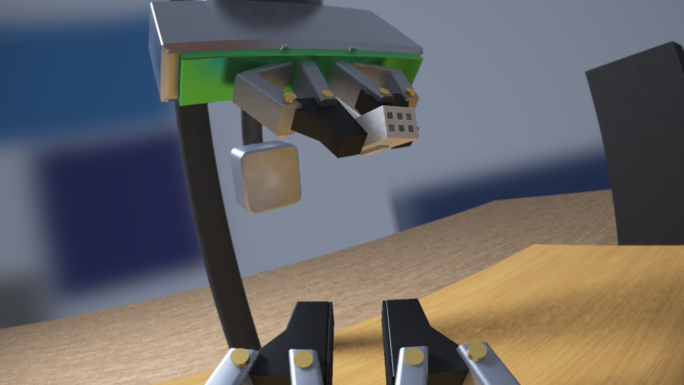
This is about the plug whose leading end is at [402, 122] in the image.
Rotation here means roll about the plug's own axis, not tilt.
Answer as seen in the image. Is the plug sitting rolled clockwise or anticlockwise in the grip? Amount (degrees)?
7 degrees clockwise
